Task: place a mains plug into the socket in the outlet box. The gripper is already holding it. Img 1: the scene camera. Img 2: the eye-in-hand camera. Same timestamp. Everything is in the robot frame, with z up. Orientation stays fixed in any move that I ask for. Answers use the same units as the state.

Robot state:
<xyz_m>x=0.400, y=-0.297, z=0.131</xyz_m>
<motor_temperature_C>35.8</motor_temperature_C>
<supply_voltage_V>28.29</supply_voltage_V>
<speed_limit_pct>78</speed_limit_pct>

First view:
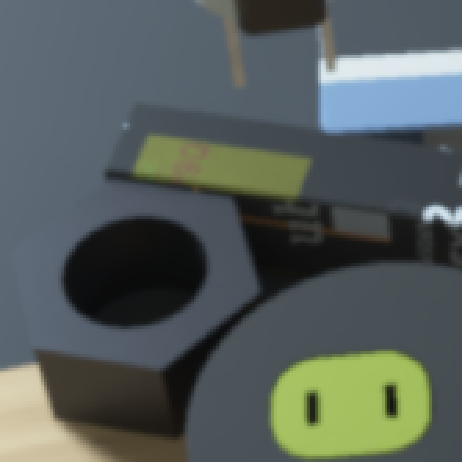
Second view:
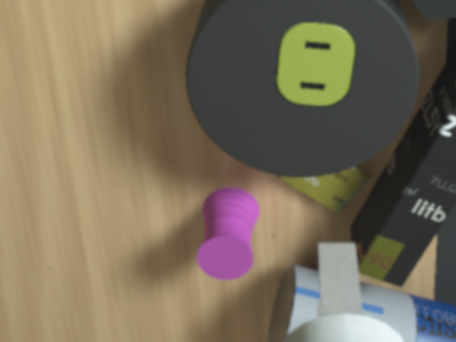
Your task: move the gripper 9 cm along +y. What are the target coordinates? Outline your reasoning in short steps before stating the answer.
Now at x=0.400, y=-0.297, z=0.131
Move by x=0.000, y=0.090, z=0.000
x: 0.400 + 0.000 = 0.400
y: -0.297 + 0.090 = -0.207
z: 0.131 + 0.000 = 0.131
Final answer: x=0.400, y=-0.207, z=0.131
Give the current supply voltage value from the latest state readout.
28.29 V
